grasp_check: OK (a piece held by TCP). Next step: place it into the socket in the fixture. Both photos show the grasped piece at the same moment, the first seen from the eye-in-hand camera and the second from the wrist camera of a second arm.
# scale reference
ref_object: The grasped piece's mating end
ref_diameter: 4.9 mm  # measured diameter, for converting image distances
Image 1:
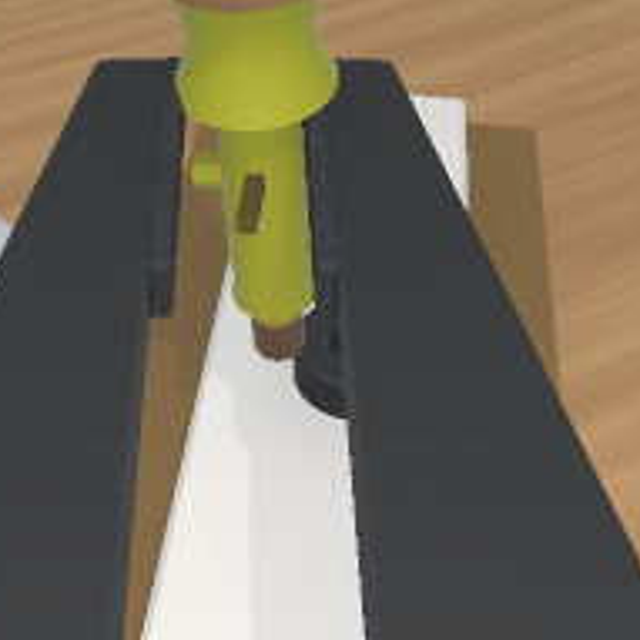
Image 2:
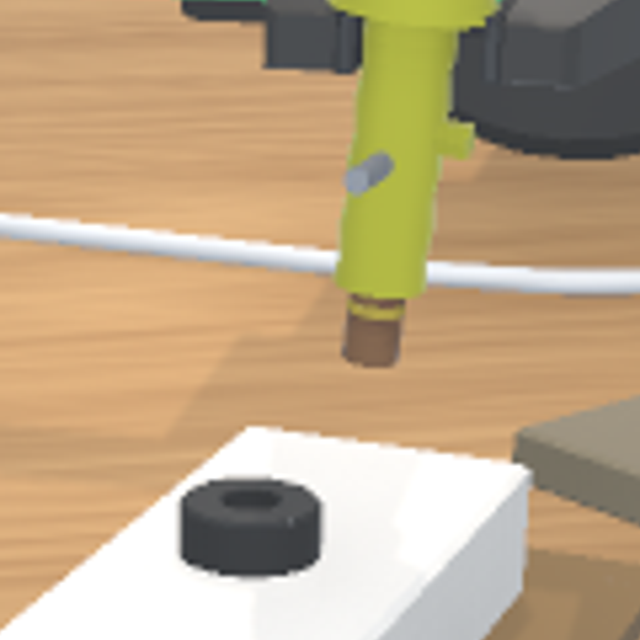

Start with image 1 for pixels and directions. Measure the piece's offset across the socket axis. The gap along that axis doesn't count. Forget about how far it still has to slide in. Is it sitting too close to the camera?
Yes

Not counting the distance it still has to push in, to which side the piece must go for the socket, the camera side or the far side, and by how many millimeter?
To the far side, 10.6 mm.

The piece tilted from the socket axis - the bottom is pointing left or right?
Right

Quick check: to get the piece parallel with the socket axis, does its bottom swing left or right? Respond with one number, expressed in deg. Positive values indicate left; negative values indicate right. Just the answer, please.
+4.5
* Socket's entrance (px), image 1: (351, 339)
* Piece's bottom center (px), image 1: (279, 341)
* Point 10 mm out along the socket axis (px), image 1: (355, 264)
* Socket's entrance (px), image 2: (250, 499)
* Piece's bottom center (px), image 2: (369, 359)
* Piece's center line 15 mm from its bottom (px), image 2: (391, 184)
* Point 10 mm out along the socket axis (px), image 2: (253, 384)
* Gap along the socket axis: 9.8 mm
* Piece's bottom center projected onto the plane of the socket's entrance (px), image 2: (364, 469)
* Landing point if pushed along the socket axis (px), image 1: (278, 418)

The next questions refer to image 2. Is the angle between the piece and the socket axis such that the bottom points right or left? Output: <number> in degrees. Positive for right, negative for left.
-4.5

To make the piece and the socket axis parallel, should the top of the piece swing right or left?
Left
